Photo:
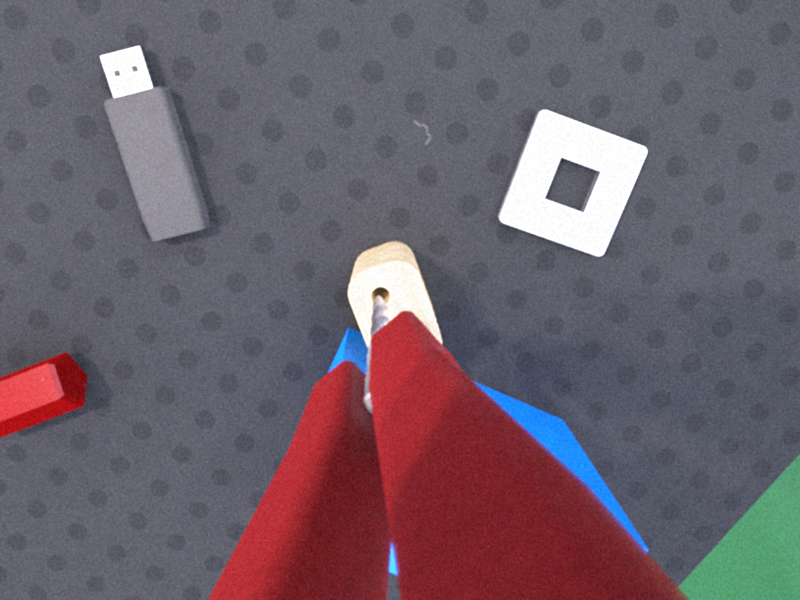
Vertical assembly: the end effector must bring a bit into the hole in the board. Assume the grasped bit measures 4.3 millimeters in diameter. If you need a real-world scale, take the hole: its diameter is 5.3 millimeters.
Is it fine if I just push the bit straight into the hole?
Yes. It's lined up and straight, so push it straight in.
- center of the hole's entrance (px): (380, 296)
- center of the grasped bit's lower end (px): (380, 303)
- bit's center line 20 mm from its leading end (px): (379, 325)
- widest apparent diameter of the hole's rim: 20 px
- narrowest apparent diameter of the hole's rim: 19 px
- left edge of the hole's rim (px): (370, 296)
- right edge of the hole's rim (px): (390, 296)
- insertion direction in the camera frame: [-0.02, -0.24, 0.97]
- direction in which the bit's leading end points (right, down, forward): [-0.02, -0.24, 0.97]
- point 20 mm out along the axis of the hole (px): (380, 315)
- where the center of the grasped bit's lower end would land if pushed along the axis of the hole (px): (380, 296)
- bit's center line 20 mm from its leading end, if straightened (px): (379, 325)
